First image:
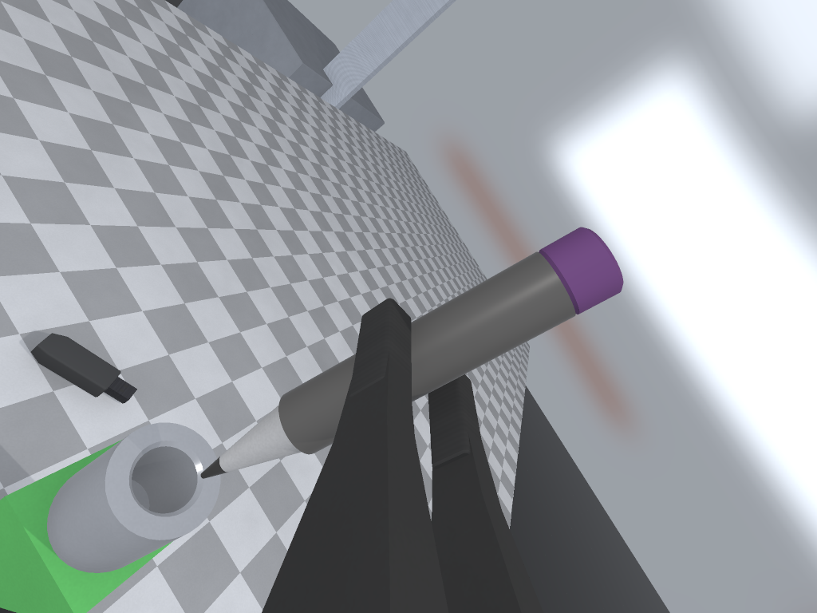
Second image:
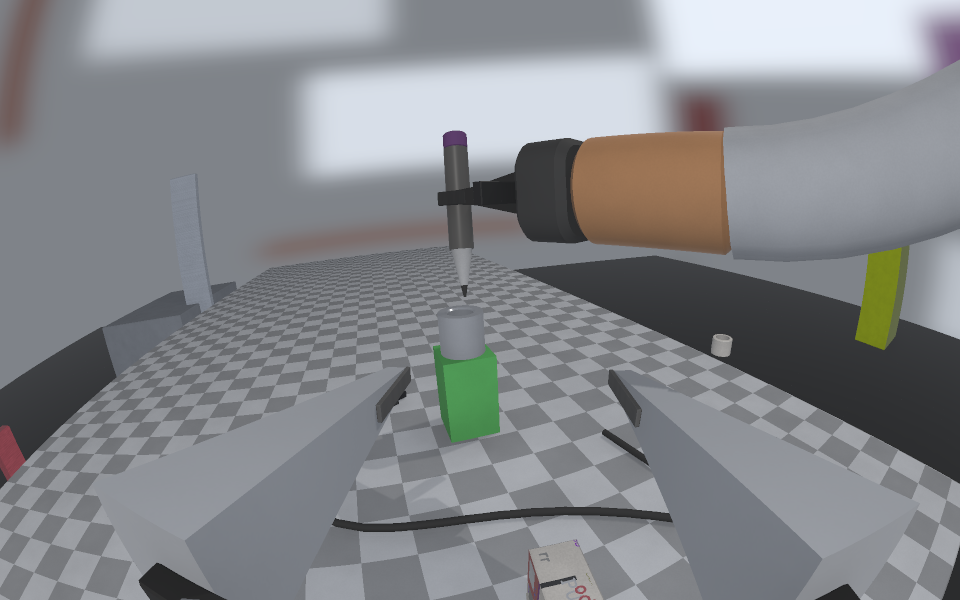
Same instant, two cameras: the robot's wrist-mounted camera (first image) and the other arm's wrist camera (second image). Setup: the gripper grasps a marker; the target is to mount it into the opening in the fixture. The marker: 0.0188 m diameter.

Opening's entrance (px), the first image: [169, 476]
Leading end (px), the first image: [203, 475]
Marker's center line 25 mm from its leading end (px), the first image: [269, 439]
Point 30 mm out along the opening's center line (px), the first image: [232, 437]
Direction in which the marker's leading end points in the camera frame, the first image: [-0.86, 0.49, 0.17]
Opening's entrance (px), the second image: [460, 311]
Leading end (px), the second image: [465, 297]
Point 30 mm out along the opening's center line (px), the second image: [457, 272]
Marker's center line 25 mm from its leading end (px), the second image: [462, 263]
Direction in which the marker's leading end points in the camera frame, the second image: [0.07, 1.00, 0.07]
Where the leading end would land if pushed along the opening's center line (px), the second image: [465, 309]
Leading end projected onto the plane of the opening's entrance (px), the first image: [182, 487]
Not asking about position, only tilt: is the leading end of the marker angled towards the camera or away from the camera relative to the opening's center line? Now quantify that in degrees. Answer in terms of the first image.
11° towards
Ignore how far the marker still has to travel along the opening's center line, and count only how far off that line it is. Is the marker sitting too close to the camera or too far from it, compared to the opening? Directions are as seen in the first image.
Too far
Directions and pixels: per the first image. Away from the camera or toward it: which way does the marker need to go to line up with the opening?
toward
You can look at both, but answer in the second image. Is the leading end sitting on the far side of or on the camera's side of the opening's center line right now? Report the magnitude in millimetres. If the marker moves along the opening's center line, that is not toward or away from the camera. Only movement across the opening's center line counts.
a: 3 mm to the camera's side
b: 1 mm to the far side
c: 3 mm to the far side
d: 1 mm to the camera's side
c
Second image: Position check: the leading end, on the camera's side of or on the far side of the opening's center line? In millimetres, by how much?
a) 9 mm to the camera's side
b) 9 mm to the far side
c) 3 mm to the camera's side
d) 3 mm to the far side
d
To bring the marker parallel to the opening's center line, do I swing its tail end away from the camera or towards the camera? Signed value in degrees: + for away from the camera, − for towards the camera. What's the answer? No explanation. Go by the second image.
-11
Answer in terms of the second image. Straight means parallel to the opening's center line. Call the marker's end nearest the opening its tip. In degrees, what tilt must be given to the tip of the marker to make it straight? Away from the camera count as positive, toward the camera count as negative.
+11°
